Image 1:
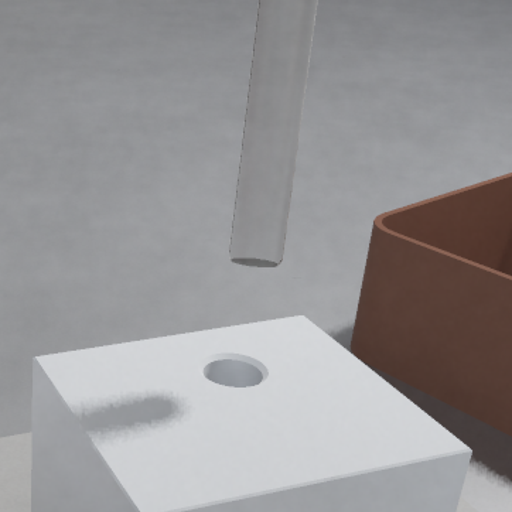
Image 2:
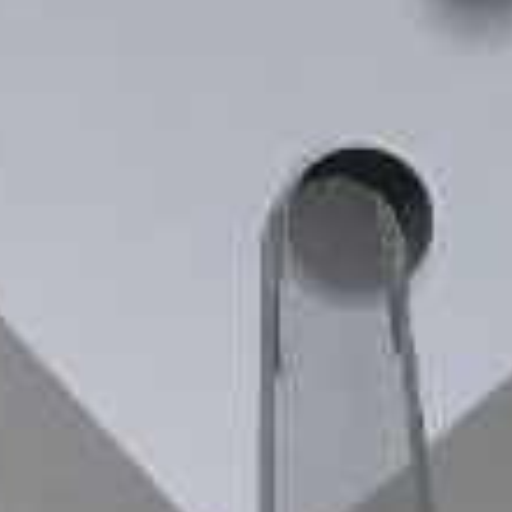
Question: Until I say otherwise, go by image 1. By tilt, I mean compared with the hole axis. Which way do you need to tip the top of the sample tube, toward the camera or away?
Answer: toward

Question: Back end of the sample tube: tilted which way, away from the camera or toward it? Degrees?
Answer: Away from the camera, 13°

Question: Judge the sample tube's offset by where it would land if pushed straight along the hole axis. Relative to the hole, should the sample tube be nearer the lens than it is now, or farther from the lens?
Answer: Farther

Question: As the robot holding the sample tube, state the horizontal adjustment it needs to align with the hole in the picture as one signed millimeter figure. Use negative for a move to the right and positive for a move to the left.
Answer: +1 mm

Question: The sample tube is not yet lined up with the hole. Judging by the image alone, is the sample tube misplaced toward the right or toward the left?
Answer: Toward the right
